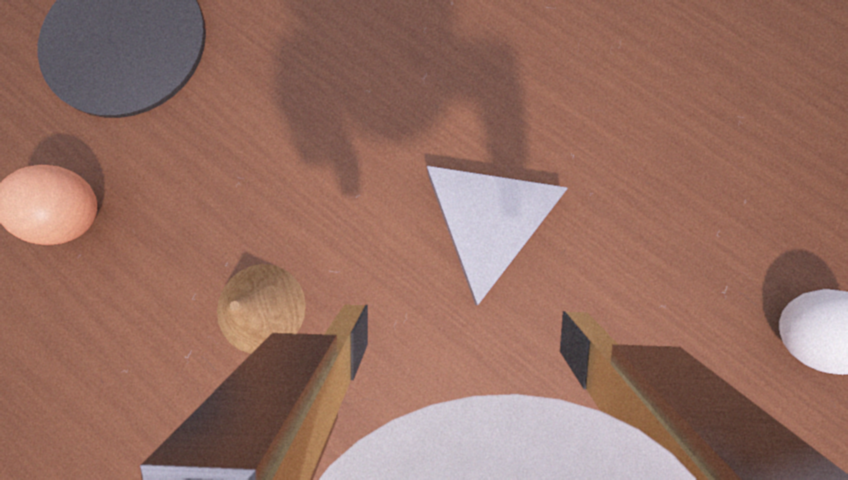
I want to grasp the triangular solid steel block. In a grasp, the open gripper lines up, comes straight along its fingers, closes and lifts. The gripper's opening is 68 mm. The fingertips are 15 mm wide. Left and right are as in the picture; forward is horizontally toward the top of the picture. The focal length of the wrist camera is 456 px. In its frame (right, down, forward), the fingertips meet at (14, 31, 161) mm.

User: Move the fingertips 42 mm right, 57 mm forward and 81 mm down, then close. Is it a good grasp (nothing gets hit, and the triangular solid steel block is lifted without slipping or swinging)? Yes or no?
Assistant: No

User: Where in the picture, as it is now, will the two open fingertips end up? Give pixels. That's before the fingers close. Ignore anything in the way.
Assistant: (467, 219) and (591, 222)

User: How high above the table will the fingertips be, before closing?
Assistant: 9 mm

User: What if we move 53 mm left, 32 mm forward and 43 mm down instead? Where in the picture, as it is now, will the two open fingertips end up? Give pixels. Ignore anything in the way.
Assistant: (268, 255) and (415, 259)

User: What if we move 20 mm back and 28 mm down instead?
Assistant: (376, 375) and (545, 381)
